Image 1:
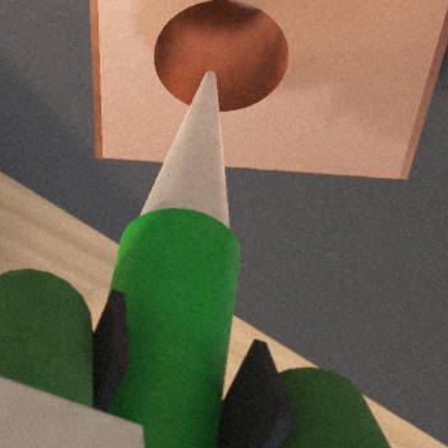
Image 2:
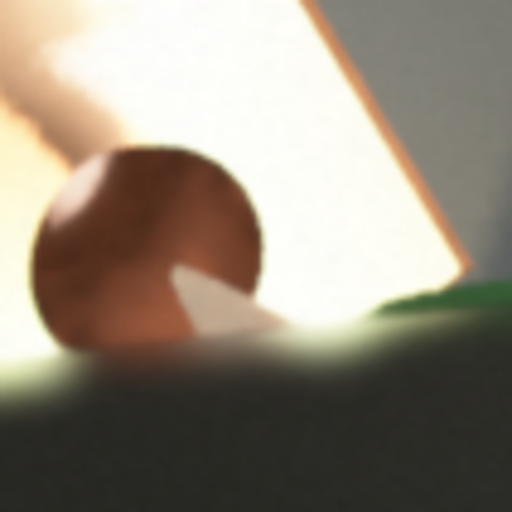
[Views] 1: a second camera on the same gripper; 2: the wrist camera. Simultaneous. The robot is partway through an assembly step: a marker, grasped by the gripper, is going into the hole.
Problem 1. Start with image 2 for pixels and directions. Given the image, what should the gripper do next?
Move the marker 0.0015 m left. Then push it straight in.
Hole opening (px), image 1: (219, 58)
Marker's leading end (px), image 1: (210, 75)
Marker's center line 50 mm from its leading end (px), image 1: (161, 353)
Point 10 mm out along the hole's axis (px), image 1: (212, 103)
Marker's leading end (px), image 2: (180, 275)
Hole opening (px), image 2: (149, 265)
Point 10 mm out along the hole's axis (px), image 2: (199, 314)
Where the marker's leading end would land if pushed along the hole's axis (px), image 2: (169, 265)
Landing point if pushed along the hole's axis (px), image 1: (212, 65)
